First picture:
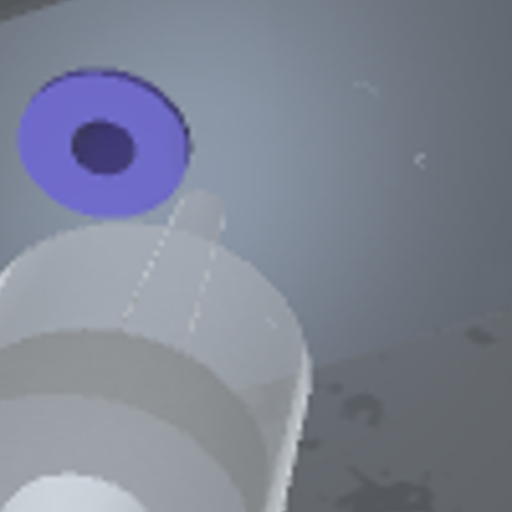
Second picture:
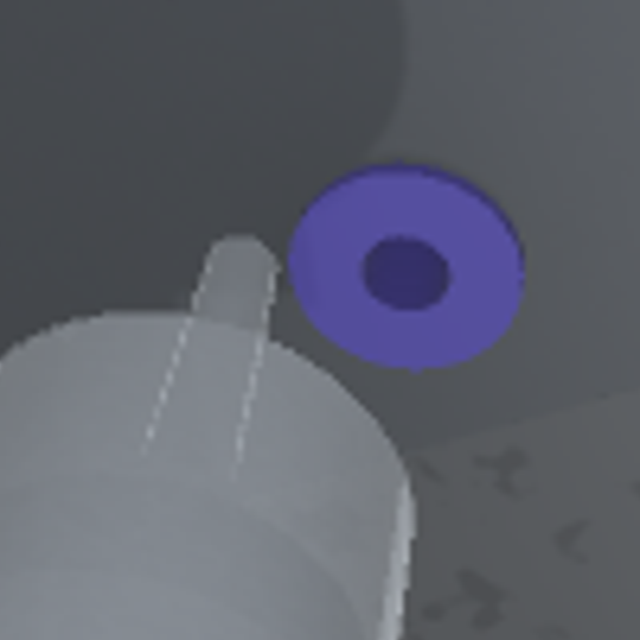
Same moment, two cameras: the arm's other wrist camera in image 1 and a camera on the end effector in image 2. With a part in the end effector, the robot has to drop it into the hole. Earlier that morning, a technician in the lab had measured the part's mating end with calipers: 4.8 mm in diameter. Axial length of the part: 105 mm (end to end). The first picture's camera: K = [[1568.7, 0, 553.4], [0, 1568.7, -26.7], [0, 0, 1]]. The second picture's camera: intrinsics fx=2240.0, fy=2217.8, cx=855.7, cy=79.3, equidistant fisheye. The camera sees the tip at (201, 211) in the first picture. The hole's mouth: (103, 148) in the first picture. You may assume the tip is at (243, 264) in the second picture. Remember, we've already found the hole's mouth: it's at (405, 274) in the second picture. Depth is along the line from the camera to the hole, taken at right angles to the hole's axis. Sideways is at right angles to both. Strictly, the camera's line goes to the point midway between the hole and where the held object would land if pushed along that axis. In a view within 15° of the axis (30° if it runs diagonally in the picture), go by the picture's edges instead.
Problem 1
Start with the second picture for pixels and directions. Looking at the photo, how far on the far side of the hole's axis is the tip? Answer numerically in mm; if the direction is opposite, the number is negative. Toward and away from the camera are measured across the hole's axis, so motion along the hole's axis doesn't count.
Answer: 0

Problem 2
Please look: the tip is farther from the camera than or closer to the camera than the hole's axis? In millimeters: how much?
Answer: 0 mm

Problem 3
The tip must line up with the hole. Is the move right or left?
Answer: Right

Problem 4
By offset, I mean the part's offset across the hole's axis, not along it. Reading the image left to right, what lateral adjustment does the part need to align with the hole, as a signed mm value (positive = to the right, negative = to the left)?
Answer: +9 mm

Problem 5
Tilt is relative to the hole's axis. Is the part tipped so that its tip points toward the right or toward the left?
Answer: Its tip points toward the left.

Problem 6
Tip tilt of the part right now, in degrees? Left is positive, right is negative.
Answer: +2°
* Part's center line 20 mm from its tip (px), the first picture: (141, 369)
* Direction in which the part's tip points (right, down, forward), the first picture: [0.00, -0.39, 0.92]
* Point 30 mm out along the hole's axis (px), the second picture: (328, 629)
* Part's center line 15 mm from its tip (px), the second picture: (196, 438)
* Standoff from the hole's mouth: 4 mm
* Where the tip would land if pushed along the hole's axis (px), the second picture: (256, 225)
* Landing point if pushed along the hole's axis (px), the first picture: (210, 182)

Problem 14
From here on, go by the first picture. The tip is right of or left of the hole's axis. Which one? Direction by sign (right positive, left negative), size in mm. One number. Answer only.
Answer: 9
